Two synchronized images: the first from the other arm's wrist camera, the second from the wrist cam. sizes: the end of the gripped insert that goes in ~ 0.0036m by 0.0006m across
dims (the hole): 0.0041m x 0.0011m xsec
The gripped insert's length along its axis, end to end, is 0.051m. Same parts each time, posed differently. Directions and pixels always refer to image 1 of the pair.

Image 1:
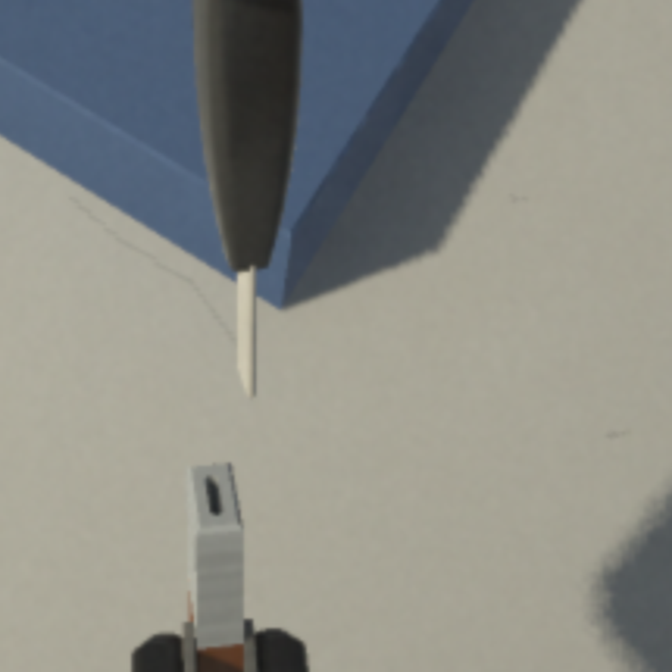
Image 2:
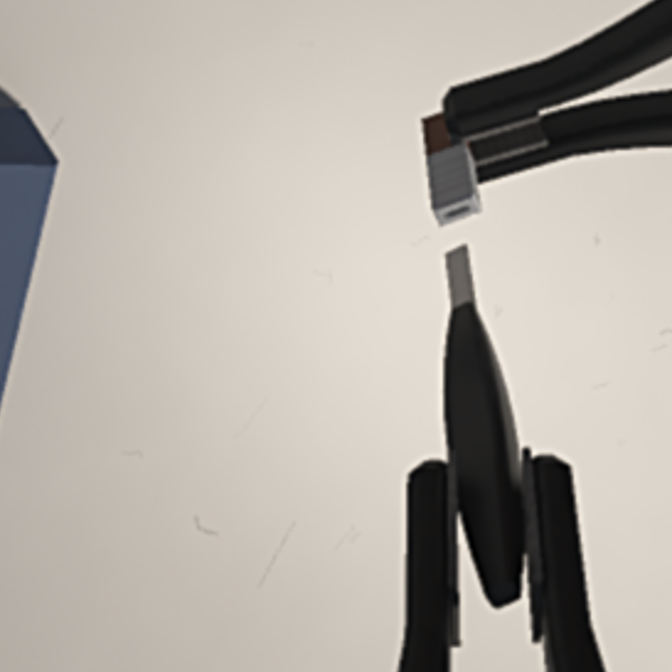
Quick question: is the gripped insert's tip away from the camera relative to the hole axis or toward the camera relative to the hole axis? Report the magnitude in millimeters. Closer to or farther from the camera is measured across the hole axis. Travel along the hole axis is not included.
0.7 mm away

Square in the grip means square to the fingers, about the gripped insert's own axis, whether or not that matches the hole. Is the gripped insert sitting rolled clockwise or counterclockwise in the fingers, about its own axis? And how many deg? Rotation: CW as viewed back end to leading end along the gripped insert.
25 deg counterclockwise

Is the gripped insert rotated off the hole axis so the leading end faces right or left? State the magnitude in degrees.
0 deg

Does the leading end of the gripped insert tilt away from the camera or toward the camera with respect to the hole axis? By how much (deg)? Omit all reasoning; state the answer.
0 deg
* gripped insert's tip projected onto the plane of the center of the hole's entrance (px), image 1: (246, 488)
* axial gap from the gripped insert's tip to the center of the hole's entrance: 11.2 mm

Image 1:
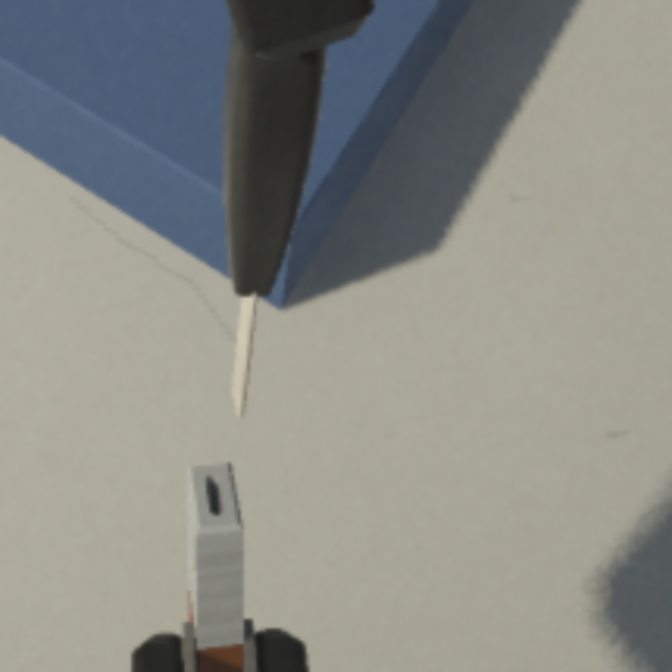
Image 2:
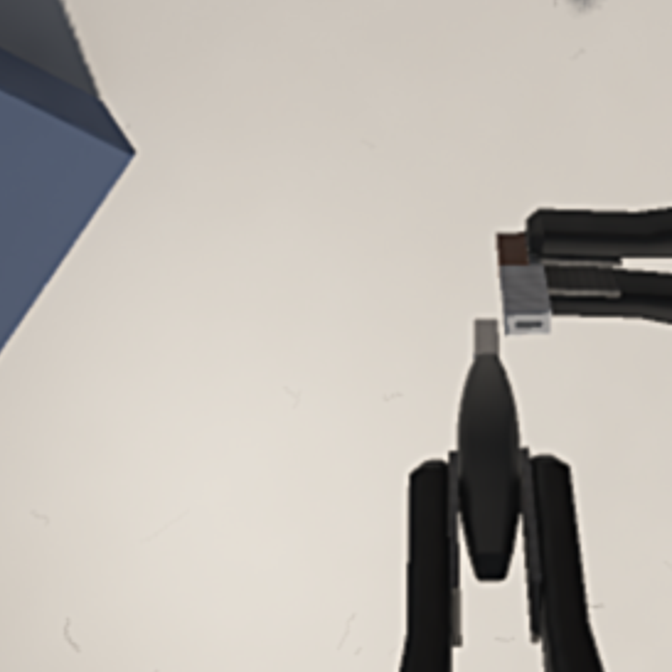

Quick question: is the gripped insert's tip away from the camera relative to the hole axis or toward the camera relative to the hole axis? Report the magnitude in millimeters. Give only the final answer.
6.5 mm away

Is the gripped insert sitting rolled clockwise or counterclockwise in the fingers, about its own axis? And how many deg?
0 deg

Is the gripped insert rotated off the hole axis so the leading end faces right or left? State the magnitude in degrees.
5 deg left

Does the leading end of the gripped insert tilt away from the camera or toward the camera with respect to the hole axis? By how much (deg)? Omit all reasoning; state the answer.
2 deg toward
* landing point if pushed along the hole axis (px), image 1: (238, 432)
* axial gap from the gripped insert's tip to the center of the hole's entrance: 3.2 mm

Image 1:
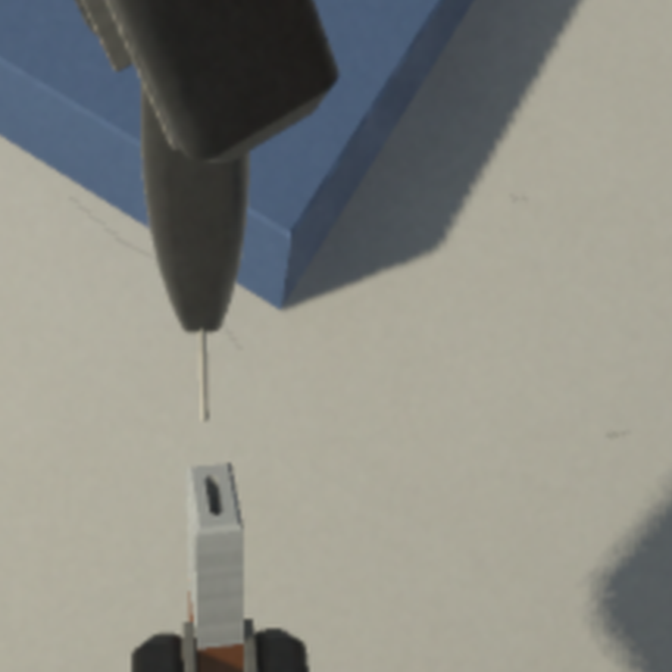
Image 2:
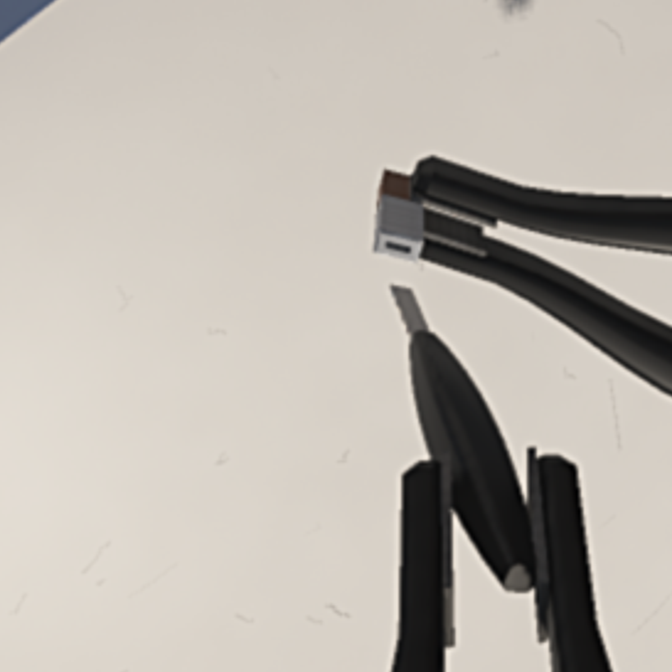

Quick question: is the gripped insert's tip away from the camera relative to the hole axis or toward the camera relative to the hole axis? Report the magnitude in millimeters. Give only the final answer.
0.9 mm toward

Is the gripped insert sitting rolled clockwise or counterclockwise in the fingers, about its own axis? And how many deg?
25 deg clockwise

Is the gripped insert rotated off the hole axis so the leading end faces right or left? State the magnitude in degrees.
1 deg right

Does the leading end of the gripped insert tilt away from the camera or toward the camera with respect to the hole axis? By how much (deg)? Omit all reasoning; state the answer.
16 deg away
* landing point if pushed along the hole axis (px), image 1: (206, 503)
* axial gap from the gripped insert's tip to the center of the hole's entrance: 10.7 mm

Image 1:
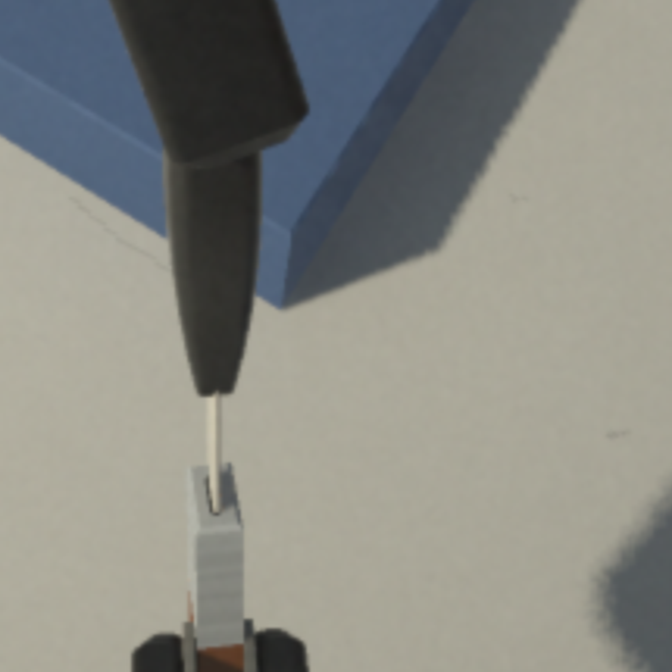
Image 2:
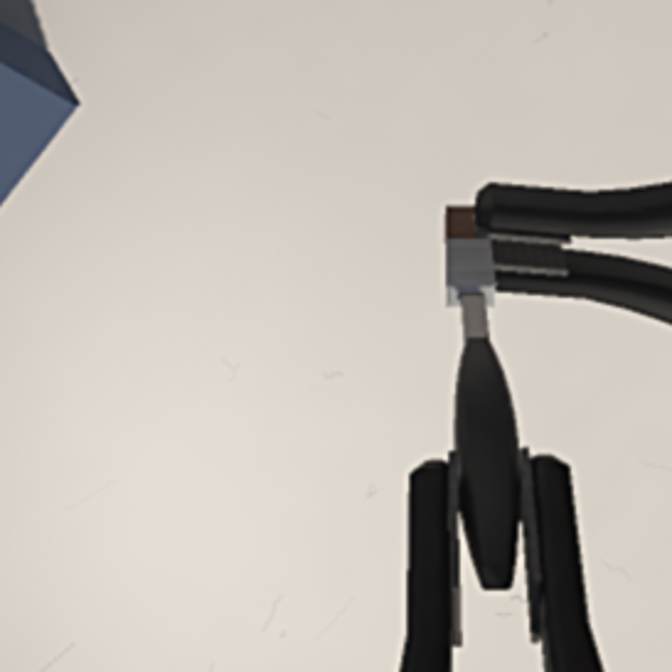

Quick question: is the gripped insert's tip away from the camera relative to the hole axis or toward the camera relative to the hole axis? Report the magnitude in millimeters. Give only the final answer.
0.2 mm toward

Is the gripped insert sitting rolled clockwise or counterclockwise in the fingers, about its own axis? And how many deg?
3 deg clockwise

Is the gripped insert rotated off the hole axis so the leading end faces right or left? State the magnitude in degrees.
0 deg

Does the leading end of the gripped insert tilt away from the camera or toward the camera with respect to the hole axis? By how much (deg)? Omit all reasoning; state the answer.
1 deg away
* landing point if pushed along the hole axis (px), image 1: (214, 497)
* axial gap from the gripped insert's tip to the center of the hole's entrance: 0.2 mm

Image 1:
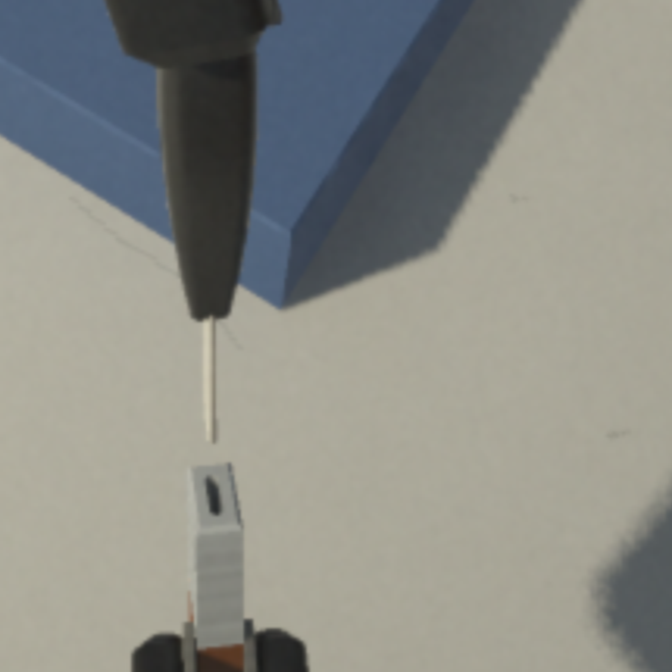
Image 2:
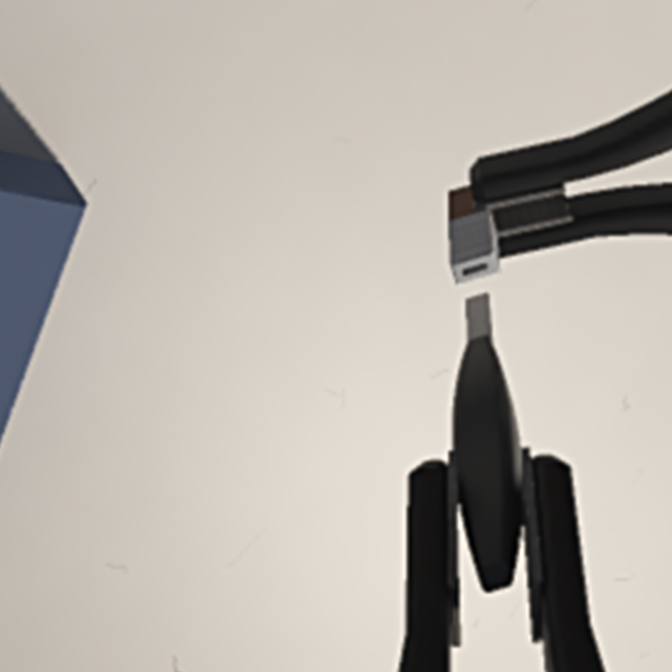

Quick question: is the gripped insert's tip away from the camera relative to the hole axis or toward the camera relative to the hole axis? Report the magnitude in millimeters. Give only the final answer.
0.0 mm

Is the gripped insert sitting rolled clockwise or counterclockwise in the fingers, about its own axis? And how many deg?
16 deg counterclockwise

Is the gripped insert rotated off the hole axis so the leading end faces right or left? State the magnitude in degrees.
0 deg

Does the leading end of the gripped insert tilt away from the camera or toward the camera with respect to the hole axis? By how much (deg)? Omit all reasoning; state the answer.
0 deg
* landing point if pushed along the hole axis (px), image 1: (211, 494)
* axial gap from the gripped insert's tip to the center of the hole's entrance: 7.2 mm

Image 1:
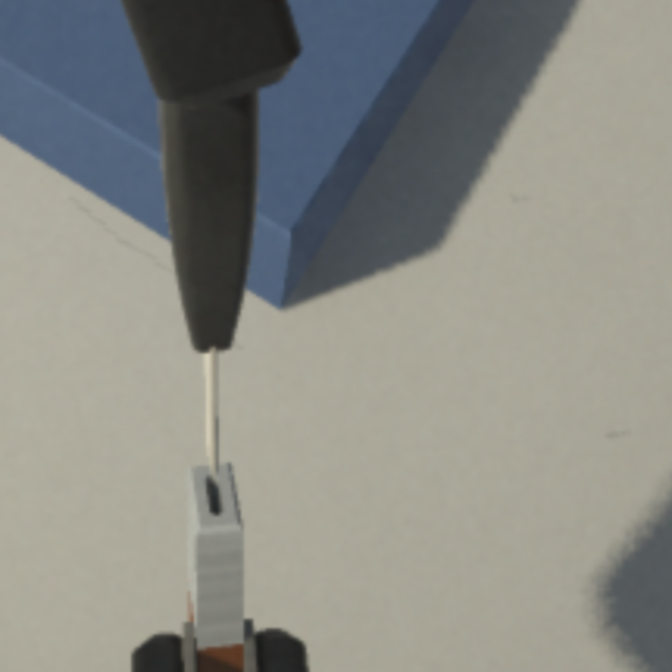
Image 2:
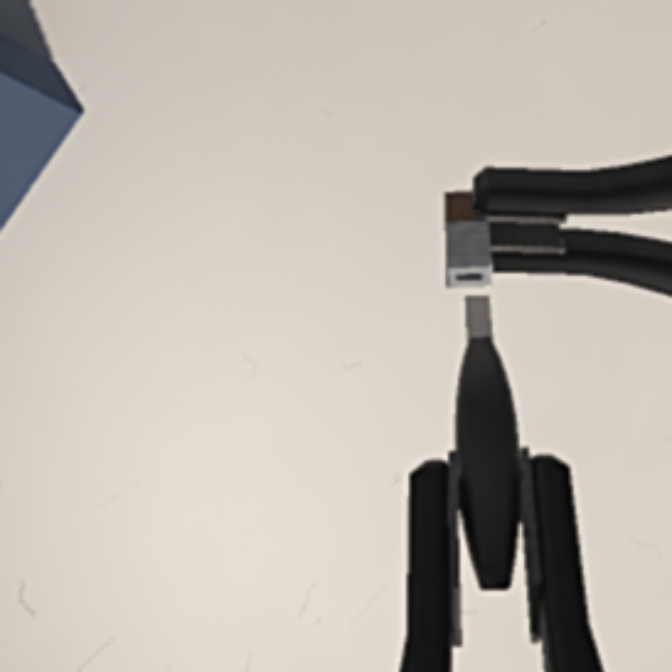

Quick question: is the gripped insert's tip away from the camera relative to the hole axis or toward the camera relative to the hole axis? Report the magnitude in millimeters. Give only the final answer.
1.0 mm toward

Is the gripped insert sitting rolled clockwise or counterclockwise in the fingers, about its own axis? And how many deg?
1 deg clockwise

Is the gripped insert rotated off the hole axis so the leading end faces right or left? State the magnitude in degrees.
0 deg

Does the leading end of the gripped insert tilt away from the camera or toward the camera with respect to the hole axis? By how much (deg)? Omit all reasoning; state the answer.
0 deg
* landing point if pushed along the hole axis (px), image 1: (213, 504)
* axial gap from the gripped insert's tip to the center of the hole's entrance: 5.1 mm
